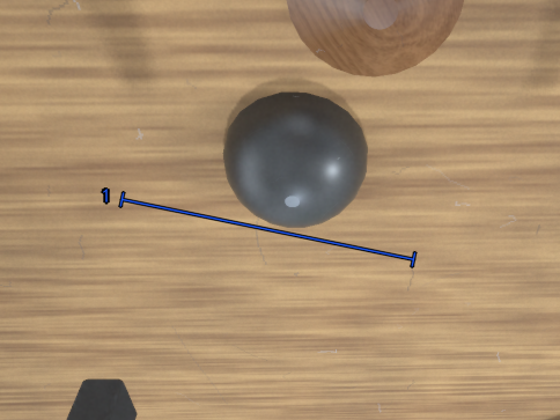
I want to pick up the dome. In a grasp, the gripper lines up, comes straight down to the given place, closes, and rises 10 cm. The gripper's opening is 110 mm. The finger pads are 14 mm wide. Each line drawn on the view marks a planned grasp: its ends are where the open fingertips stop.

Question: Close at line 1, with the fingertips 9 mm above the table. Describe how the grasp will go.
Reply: A finger catches its edge, and pushes it aside.
